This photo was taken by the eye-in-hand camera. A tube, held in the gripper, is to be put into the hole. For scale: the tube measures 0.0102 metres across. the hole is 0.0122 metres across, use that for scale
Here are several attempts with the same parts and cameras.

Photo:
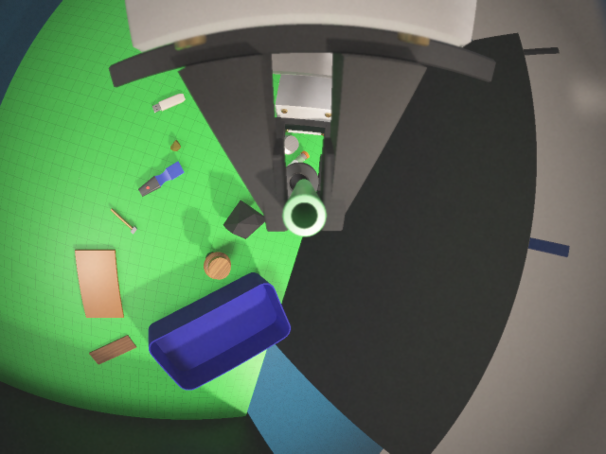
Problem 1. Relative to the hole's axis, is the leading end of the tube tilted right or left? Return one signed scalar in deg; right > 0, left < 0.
0

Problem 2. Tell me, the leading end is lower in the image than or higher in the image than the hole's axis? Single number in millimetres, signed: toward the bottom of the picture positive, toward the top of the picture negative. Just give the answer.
2.4

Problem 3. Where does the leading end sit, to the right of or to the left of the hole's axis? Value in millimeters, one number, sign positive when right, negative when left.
3.4

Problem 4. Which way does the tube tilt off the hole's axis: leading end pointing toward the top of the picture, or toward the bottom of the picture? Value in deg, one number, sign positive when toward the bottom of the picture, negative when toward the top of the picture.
1

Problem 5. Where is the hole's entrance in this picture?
(298, 183)

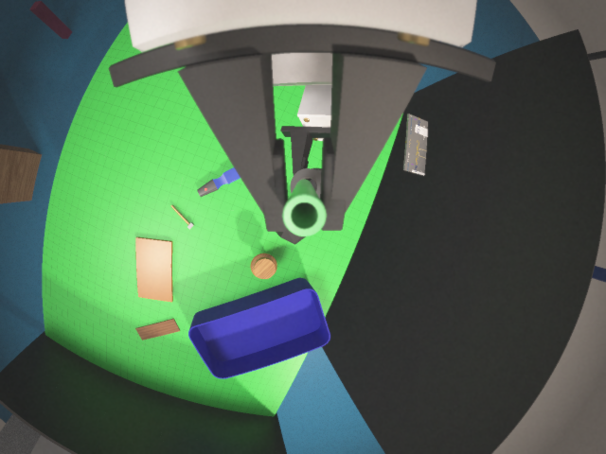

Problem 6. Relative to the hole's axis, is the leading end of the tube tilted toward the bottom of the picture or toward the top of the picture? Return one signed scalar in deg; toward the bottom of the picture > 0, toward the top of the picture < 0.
-4

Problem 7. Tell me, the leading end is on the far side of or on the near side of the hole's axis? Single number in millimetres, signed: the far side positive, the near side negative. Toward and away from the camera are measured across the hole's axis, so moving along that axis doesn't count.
-1.7

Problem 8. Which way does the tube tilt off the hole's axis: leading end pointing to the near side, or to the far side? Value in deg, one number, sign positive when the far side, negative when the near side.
19

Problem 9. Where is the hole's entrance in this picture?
(307, 186)
